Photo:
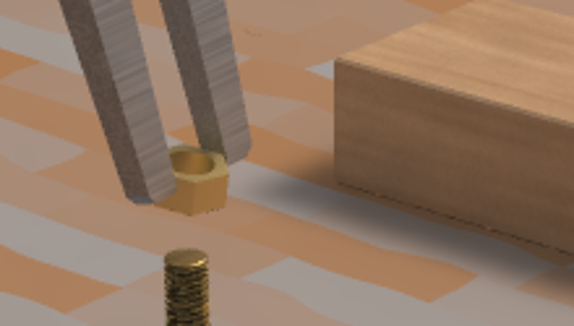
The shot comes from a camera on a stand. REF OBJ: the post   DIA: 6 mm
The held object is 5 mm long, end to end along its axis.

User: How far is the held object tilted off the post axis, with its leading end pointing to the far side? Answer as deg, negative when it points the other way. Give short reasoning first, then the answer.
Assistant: If it were straight, the held object would be seen about 68° from end-on
It's seen about 63° from end-on
Its tail end leans 68 - 63 = 5° to the near side, so its leading end points to the far side
Answer: 5

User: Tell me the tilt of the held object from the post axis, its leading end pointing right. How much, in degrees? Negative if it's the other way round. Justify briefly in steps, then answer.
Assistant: Leading end at (185, 198)
10 mm back along its center line: (193, 129)
If it were straight, that would be at (183, 126)
The difference has a component of 9.9 px right
At about 7.76 px/mm, that's 9.9 / 7.76 = 1.3 mm
Its tail end leans asin(1.3 / 10) = 7° that way, so its leading end points left
Answer: -7

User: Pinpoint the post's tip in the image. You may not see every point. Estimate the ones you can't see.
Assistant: (186, 256)

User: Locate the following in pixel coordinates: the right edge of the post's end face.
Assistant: (208, 255)

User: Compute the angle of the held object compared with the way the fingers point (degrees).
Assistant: 25°

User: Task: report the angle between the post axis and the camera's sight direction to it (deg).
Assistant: 67°

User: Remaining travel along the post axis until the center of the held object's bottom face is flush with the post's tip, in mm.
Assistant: 8.2 mm

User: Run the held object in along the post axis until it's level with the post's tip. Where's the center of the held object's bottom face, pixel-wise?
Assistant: (187, 255)

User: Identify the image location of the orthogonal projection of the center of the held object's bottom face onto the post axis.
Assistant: (184, 198)
